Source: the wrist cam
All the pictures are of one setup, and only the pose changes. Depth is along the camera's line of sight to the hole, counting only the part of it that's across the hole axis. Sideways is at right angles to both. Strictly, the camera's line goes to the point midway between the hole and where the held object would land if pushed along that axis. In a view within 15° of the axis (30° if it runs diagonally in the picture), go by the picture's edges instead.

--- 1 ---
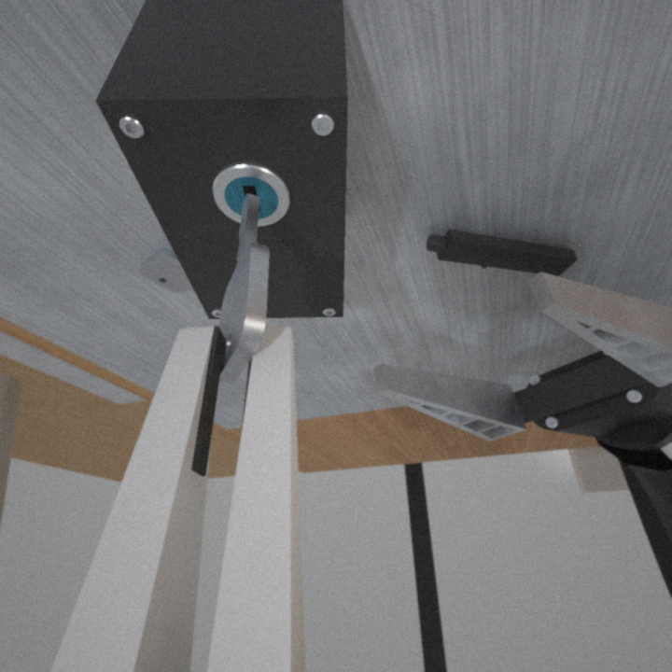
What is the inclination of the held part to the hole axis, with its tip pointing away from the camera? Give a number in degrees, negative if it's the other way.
1
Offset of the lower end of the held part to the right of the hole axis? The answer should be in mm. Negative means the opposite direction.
-0.4
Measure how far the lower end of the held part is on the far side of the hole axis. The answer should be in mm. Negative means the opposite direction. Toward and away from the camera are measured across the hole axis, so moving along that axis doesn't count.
-1.3
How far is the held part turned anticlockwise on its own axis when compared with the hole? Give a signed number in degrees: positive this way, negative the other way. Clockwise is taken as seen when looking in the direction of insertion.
-28

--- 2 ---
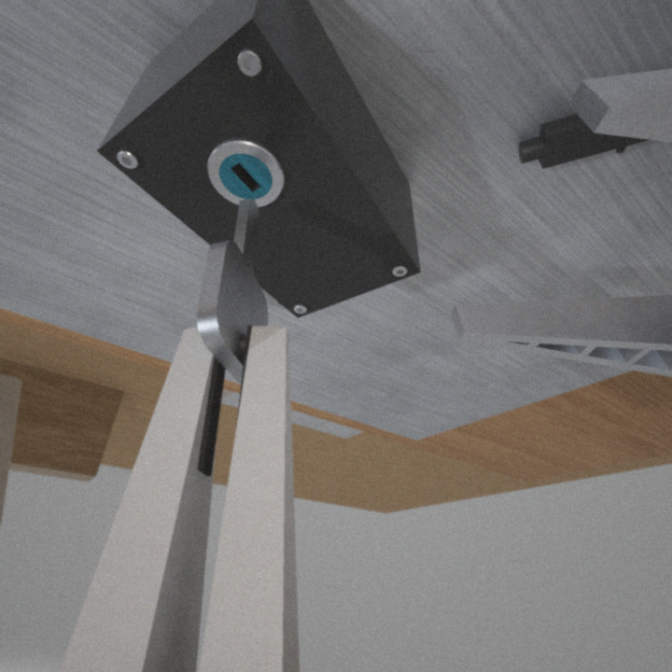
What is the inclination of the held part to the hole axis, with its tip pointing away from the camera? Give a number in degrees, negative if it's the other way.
2
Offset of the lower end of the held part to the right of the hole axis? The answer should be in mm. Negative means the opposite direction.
2.9
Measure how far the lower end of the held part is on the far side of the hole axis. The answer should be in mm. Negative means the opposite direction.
2.1
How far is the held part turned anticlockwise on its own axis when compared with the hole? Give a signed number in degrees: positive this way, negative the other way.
-21

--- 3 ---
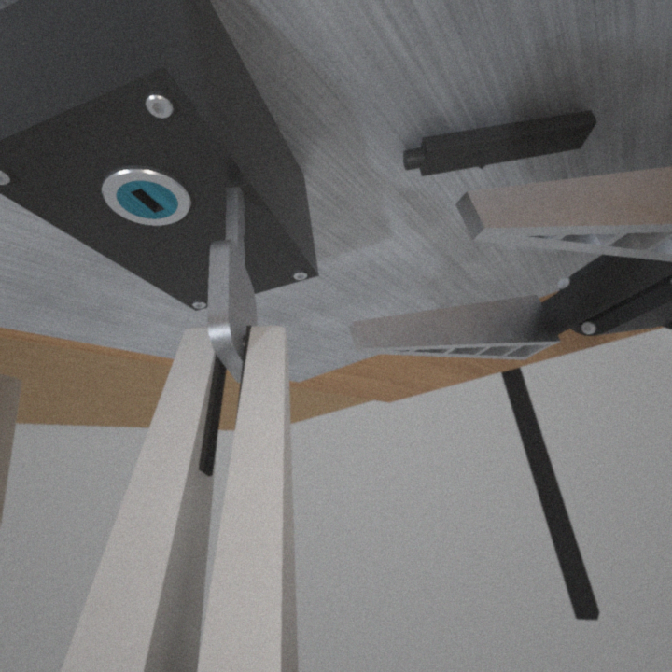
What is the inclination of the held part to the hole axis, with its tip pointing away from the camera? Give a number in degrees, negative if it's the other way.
5
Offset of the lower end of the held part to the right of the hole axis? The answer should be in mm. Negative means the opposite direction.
21.1
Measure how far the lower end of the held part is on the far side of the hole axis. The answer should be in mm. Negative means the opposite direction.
-7.0
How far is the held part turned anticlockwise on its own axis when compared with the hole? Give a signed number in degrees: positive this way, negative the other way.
-15
